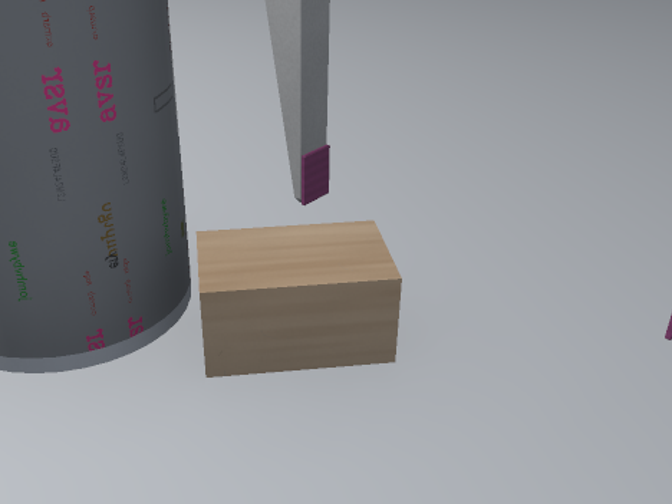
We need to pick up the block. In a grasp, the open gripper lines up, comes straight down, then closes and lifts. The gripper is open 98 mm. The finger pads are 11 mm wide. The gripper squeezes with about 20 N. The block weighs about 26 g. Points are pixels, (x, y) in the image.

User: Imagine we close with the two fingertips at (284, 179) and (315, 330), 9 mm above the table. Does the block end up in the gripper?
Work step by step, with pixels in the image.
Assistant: Way in: a finger hits the block at (337, 277).
Answer: No.
